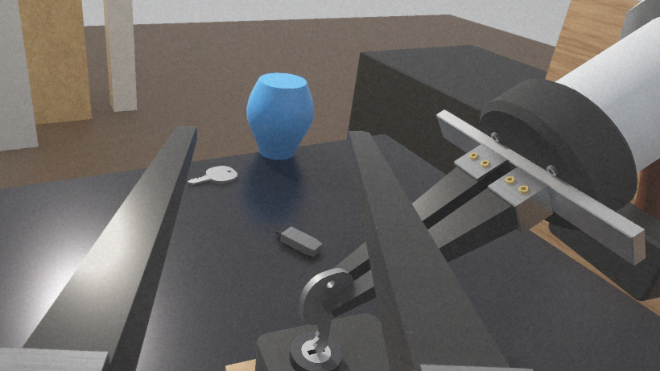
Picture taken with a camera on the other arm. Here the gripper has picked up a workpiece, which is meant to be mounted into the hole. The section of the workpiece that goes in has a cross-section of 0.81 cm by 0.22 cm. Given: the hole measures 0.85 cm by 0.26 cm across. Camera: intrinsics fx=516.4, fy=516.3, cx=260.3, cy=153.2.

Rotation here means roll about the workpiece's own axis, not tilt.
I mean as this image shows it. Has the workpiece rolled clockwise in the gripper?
No
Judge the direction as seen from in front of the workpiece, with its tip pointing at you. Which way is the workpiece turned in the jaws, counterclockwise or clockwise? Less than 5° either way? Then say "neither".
Clockwise
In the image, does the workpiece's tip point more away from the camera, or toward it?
Away
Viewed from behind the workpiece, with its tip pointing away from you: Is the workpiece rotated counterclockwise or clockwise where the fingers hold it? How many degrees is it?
10° counterclockwise
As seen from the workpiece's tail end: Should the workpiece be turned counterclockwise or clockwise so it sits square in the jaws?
Clockwise
